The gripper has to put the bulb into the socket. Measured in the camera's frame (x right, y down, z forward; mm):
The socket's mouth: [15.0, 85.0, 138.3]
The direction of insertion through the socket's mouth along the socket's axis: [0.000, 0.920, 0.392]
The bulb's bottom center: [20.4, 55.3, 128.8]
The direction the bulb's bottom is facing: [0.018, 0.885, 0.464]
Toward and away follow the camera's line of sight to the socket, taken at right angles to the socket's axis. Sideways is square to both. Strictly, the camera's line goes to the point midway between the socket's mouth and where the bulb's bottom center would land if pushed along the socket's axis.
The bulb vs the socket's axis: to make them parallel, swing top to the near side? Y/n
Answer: no

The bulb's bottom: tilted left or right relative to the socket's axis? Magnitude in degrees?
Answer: 0°

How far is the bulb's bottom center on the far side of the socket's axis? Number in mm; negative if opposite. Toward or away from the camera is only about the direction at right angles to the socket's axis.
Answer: 3.8

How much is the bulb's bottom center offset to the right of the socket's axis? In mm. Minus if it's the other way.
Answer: 4.7
